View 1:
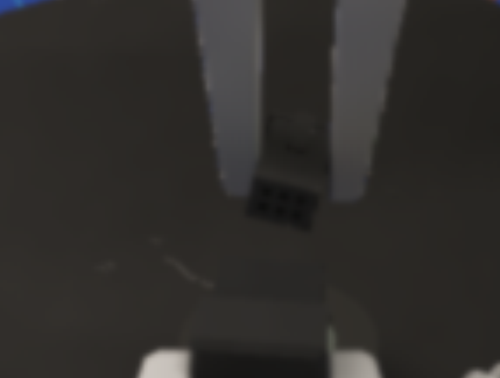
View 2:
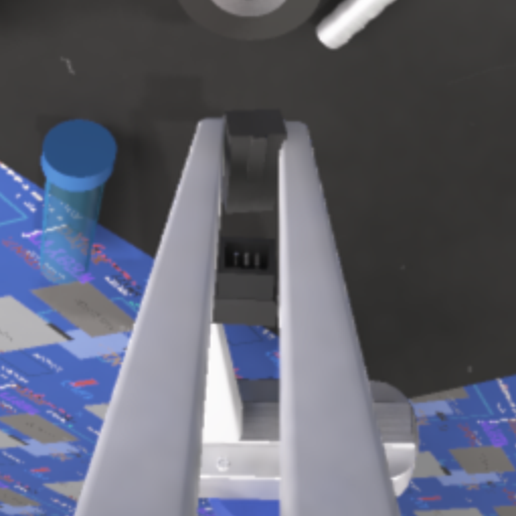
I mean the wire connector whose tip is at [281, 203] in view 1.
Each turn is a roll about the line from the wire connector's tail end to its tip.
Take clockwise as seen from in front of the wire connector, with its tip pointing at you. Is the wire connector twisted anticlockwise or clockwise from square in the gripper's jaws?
clockwise
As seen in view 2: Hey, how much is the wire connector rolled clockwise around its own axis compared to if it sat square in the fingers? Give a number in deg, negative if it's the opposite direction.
-11.0
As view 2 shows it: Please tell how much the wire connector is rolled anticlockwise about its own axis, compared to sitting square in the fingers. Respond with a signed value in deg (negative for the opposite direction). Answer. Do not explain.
11.0
